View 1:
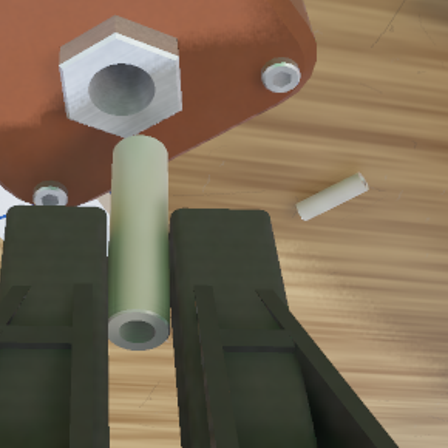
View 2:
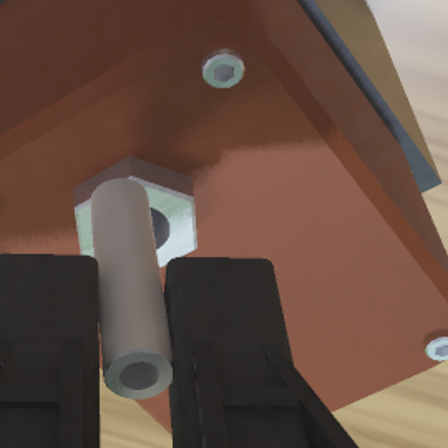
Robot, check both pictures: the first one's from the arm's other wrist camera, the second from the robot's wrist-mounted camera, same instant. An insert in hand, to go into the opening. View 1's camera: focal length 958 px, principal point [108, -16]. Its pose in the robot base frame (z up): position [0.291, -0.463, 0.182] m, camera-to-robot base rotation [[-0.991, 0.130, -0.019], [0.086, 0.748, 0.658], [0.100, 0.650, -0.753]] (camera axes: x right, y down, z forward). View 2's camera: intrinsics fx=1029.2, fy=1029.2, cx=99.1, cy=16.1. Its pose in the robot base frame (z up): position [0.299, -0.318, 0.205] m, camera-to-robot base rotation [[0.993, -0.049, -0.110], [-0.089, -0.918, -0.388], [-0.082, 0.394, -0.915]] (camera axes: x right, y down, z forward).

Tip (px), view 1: [140, 155]
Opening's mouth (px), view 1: [121, 90]
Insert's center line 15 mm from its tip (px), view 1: [138, 262]
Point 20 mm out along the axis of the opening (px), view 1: [123, 225]
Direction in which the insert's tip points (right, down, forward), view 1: [0.04, -0.57, 0.82]
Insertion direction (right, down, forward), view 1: [0.00, -0.54, 0.84]
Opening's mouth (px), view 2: [136, 230]
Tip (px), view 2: [119, 201]
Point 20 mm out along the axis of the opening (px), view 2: [147, 379]
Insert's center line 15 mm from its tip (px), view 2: [131, 307]
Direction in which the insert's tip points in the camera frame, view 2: [-0.06, -0.49, 0.87]
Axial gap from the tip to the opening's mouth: 3 mm
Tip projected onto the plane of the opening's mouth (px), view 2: [118, 182]
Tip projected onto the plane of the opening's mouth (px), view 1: [139, 137]
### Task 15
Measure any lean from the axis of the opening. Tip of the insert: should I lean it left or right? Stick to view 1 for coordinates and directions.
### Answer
Left.
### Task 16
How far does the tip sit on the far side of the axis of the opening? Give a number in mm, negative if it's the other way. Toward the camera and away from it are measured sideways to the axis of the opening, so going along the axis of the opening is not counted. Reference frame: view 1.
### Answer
7
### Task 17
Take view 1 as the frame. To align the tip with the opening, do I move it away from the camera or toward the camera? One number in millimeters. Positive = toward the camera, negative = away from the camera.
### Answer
7
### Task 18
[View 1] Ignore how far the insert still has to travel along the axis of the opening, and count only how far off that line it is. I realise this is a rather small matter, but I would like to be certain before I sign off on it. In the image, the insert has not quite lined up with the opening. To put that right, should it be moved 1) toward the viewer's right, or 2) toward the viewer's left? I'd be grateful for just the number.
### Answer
2
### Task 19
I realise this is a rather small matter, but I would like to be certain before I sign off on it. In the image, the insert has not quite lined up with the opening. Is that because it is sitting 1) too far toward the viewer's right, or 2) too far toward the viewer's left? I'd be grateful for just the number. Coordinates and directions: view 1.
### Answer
1
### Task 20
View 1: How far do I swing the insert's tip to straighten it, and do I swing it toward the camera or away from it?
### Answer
2°, away from the camera
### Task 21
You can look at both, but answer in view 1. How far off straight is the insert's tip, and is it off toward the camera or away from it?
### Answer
2°, toward the camera
